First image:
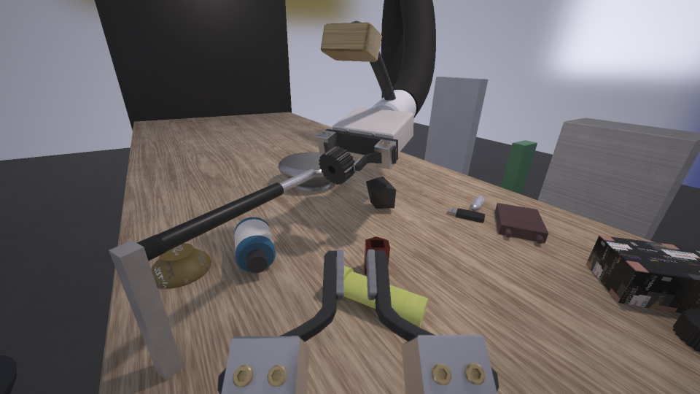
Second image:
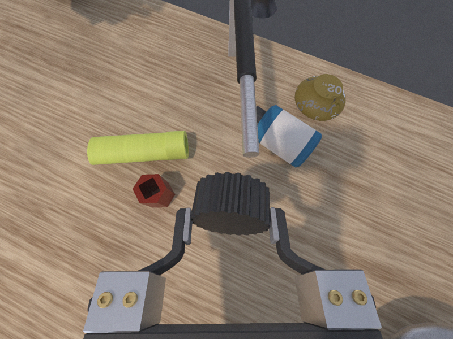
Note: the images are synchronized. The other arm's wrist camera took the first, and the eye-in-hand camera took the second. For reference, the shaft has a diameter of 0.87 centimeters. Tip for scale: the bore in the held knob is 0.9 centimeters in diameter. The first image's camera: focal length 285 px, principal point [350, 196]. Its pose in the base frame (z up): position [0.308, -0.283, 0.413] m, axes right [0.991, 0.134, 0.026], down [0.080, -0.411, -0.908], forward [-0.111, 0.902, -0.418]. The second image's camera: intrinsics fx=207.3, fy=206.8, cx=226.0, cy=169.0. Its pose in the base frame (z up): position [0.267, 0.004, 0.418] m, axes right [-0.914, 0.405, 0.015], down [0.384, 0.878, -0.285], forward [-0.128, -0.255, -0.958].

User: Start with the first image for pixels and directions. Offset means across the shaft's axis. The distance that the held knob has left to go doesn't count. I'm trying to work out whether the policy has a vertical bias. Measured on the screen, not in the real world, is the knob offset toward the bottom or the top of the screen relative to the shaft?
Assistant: Bottom

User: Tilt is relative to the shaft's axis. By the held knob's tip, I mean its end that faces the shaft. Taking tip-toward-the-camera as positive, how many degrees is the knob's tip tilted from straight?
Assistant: -14 degrees

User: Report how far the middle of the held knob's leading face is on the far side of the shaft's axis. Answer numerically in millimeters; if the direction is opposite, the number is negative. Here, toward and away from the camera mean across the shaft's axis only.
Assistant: -9

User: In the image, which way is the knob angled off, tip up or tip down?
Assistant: Tip down

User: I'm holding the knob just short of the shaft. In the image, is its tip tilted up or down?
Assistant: Down
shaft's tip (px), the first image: [312, 173]
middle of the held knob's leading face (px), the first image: [331, 169]
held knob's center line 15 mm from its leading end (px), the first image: [340, 162]
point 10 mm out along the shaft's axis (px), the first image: [318, 170]
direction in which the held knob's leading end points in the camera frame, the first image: [-0.60, 0.53, -0.60]
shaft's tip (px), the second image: [251, 154]
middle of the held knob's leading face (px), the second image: [232, 190]
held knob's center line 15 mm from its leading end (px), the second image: [229, 219]
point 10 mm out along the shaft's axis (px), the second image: [252, 173]
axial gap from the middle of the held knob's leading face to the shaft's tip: 19 mm
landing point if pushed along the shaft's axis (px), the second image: [231, 154]
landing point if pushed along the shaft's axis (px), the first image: [320, 174]

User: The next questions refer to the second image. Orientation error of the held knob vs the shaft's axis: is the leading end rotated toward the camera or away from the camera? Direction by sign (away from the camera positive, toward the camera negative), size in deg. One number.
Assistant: 15
